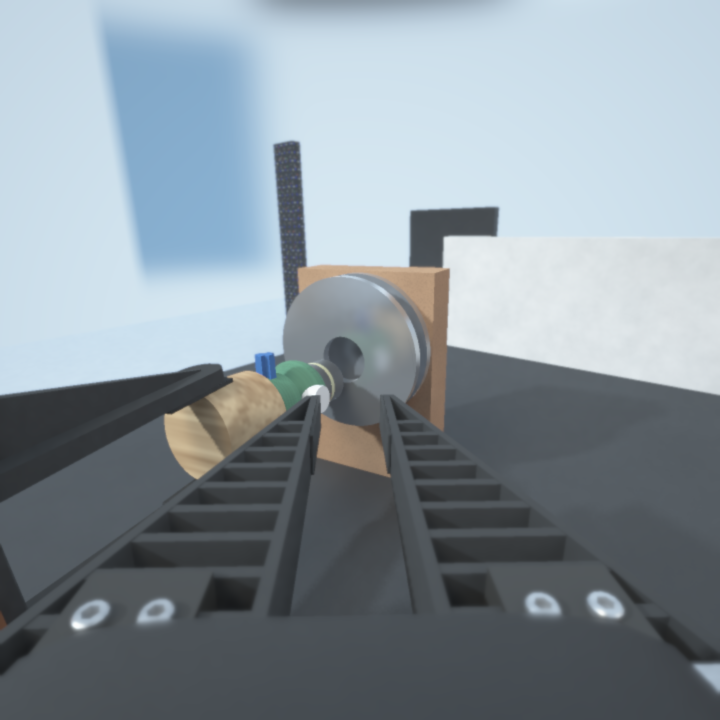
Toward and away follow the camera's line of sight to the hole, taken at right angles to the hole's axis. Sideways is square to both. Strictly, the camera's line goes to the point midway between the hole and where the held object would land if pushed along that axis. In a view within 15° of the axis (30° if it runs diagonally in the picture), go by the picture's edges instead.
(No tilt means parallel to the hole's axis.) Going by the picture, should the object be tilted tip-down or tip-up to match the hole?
tip-up

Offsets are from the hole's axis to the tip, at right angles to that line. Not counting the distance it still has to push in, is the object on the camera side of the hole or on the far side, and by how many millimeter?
On the far side, 14 mm.

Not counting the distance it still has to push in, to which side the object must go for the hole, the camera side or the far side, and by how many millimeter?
To the camera side, 14 mm.

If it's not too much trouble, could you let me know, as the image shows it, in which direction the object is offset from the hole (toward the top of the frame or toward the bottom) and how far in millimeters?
Toward the bottom of the frame, 5 mm

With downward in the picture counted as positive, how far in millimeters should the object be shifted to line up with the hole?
-5 mm

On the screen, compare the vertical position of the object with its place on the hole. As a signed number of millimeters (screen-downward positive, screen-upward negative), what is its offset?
+5 mm
